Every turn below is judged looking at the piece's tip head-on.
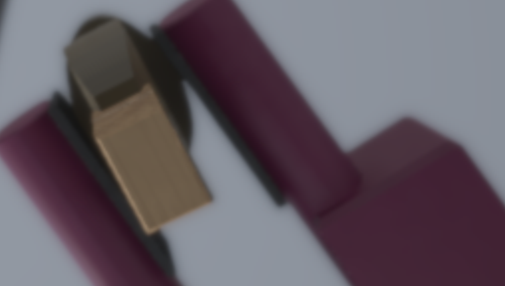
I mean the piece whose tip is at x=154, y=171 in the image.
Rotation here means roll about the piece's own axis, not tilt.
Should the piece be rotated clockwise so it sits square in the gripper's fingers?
no

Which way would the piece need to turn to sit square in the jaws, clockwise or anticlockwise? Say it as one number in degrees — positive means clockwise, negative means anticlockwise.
-7
